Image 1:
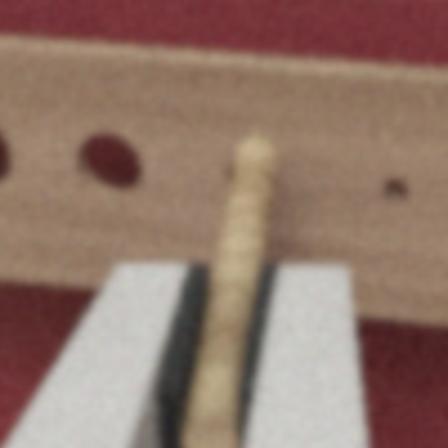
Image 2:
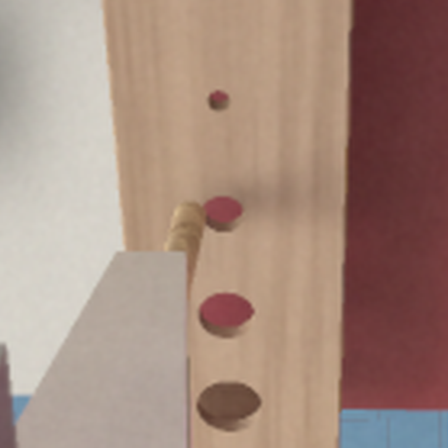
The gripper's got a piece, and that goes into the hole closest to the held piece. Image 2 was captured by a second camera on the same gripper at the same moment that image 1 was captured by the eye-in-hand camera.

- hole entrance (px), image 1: (250, 178)
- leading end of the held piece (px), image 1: (256, 155)
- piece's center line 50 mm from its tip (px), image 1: (222, 367)
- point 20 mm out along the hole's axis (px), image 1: (199, 250)
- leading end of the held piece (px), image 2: (190, 216)
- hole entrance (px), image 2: (222, 214)
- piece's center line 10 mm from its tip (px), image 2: (183, 244)
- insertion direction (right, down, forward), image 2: [0.02, -0.63, 0.78]
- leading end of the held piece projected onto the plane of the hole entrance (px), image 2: (191, 203)
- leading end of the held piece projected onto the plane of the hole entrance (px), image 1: (263, 145)
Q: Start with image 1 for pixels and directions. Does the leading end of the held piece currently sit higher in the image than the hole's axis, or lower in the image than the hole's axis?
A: higher
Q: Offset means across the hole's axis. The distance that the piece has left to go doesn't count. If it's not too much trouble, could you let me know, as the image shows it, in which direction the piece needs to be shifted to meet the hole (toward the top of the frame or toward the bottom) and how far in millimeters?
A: Toward the bottom of the frame, 4.1 mm
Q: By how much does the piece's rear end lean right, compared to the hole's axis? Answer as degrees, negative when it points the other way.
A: 12
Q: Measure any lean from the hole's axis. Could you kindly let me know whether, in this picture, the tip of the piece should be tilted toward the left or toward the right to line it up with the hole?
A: The tip should be tilted toward the right.
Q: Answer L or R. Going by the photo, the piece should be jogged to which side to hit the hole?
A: L
